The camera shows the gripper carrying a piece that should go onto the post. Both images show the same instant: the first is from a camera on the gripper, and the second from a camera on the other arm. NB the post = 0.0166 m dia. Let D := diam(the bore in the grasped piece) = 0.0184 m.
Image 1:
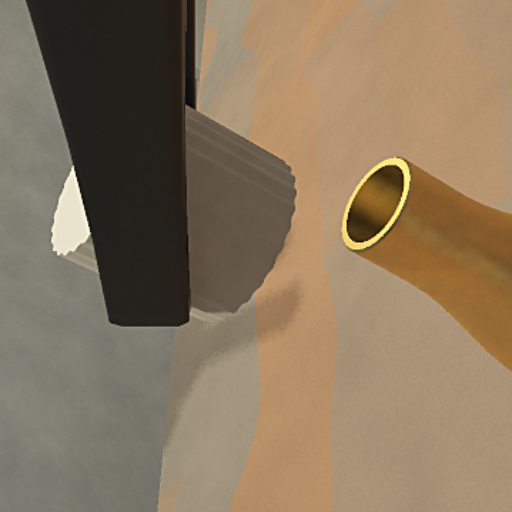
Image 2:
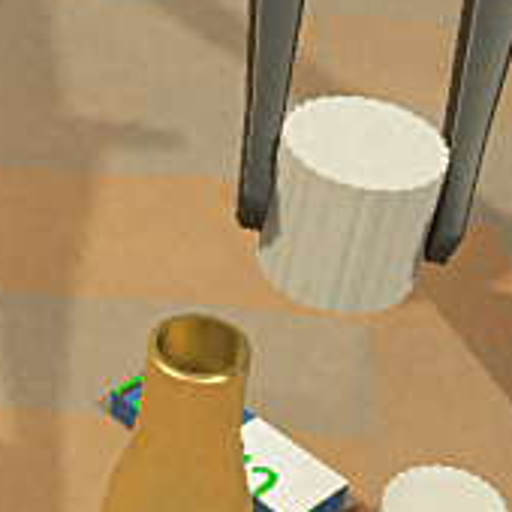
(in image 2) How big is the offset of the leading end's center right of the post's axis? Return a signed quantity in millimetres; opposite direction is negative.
18.4
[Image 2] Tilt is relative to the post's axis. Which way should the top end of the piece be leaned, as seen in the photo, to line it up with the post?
Left
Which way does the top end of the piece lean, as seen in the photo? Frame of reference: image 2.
Right
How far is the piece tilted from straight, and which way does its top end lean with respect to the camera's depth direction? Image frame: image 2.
2.2 degrees, top end away from the camera
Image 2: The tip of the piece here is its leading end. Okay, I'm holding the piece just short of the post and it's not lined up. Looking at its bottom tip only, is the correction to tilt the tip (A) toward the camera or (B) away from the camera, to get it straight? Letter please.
B
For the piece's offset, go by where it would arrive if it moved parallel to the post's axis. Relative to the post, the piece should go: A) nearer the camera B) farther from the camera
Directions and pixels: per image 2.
B
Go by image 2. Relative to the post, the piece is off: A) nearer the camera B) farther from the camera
A
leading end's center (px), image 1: (239, 238)
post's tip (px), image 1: (374, 203)
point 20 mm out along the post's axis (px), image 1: (271, 143)
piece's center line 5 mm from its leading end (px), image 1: (209, 222)
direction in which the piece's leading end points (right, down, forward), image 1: [0.80, 0.43, 0.42]
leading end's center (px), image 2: (334, 264)
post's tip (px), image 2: (199, 345)
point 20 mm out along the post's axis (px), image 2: (213, 245)
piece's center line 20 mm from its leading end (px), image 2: (363, 151)
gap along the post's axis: 22.3 mm
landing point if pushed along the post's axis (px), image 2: (313, 376)
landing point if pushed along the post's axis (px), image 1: (367, 304)
